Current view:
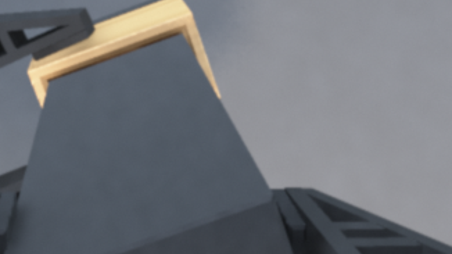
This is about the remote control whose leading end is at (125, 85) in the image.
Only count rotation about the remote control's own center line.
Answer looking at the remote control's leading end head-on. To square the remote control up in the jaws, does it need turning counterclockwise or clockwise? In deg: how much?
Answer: Counterclockwise, 19.6 degrees
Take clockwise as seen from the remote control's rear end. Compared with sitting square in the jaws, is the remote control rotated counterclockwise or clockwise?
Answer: Counterclockwise
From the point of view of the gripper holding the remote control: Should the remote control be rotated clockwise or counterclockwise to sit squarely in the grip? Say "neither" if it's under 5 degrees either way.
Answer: Clockwise
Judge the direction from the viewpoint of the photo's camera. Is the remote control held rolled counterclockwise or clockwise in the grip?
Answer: Counterclockwise
